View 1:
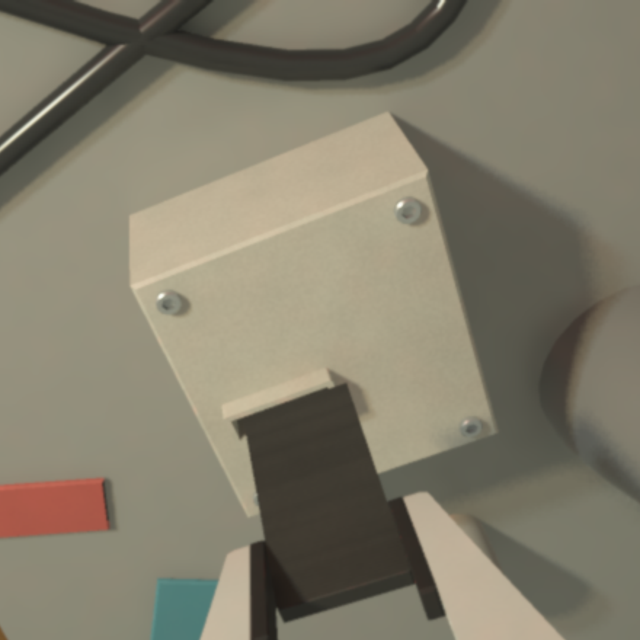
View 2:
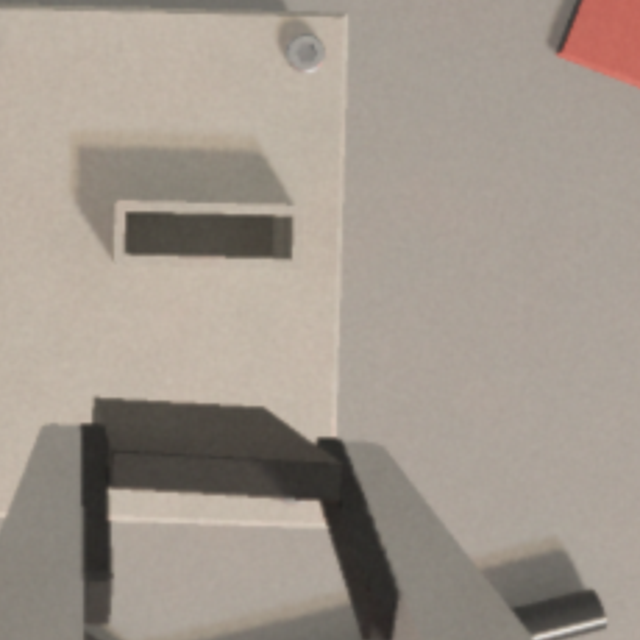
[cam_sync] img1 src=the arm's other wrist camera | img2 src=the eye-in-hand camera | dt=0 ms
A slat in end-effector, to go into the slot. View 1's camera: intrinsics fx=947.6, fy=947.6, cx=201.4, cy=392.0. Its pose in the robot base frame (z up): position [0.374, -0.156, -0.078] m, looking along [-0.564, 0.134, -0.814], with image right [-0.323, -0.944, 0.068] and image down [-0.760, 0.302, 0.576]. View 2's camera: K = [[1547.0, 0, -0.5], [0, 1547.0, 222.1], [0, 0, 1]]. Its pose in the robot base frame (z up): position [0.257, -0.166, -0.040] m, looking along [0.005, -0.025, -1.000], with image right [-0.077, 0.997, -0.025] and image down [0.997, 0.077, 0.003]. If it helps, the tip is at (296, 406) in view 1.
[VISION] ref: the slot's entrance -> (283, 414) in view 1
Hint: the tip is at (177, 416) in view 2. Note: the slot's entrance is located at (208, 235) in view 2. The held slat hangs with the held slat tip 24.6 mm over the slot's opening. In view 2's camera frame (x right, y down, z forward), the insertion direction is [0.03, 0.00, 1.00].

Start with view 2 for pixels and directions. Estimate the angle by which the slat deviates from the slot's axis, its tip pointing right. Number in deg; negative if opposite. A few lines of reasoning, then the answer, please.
Tip at (177, 416)
30 mm back along its center line: (208, 454)
If it were straight, that would be at (208, 459)
The difference has a component of 0.1 px right
At about 11.36 px/mm, that's 0.1 / 11.36 = 0.0 mm
Its back end leans asin(0.0 / 30) = 0° that way
Answer: 0
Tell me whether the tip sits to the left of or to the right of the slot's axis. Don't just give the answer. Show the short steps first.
Tip at (177, 416), slot at (208, 235)
Gap along the axis ≈ 24.6 mm
Pushed straight in, it lands at (159, 390)
Its miss has a component of 48.7 px left
Scale that way ≈ 8.12 px/mm
Offset = 48.7 / 8.12 = 6.0 mm
Answer: Left
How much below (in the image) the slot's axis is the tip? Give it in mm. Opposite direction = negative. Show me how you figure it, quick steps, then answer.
Tip at (177, 416), slot at (208, 235)
Gap along the axis ≈ 24.6 mm
Pushed straight in, it lands at (159, 390)
Its miss has a component of 155.6 px toward the bottom of the picture
Scale that way ≈ 8.1 px/mm
Offset = 155.6 / 8.1 = 19.2 mm
Answer: 19.2
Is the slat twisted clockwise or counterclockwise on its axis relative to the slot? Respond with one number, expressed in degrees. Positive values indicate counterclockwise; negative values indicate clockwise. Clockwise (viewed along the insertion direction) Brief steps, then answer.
Across its tip, its midline runs from (92, 411) to (263, 421)
Matched to the slot, that would run from (92, 413) to (263, 418)
So it's rolled about 2° clockwise
Answer: -2
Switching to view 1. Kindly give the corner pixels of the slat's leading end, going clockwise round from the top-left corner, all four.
(242, 416), (346, 381), (351, 395), (248, 429)
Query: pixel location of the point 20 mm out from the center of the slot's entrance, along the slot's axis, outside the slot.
(298, 478)
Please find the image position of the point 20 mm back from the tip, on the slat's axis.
(317, 484)
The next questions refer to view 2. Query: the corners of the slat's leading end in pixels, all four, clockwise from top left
(93, 396), (264, 406), (262, 435), (91, 425)
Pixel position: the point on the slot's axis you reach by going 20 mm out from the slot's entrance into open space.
(228, 237)
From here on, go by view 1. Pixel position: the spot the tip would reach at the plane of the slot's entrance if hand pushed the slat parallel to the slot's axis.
(277, 330)
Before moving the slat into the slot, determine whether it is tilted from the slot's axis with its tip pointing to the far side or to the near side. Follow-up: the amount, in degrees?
Near side, 1°
